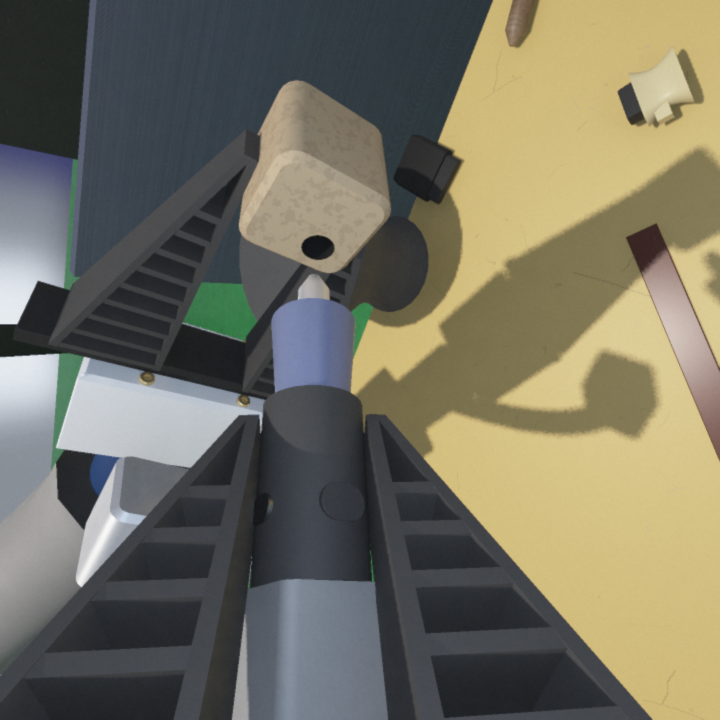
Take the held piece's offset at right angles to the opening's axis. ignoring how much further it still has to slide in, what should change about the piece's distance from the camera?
make it closer
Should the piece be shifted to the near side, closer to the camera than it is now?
Yes
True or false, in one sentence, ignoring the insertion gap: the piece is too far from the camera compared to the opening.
True, it is too far from the camera.
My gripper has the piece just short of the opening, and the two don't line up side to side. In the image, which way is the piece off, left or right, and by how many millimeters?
Left, 1 mm
